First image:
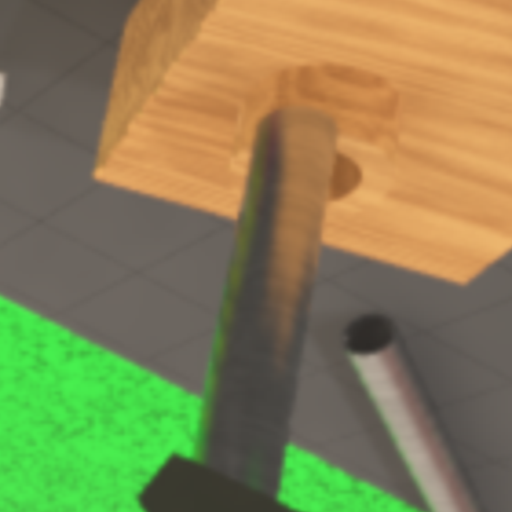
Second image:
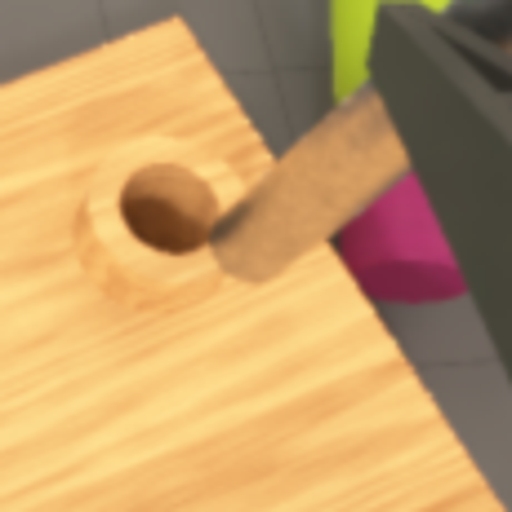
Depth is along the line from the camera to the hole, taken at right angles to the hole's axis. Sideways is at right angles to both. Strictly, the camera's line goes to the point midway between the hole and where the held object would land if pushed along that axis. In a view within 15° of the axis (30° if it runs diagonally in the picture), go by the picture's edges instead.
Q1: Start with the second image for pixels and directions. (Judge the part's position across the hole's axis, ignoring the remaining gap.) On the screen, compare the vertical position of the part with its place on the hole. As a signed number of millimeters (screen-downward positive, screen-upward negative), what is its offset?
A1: +5.6 mm
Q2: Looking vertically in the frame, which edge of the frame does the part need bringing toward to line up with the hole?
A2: The top edge
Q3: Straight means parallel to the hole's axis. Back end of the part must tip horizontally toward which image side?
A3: Left
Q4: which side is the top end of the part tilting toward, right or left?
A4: right
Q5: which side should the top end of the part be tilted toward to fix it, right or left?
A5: left
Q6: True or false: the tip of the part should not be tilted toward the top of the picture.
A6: True
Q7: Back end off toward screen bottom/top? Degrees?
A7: Toward screen bottom, 4°
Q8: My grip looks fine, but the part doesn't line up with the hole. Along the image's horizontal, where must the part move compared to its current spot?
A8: To the left of it.
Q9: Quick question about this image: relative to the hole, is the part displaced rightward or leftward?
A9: It's displaced rightward.
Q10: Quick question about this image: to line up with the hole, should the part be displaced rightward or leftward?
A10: It should be displaced leftward.
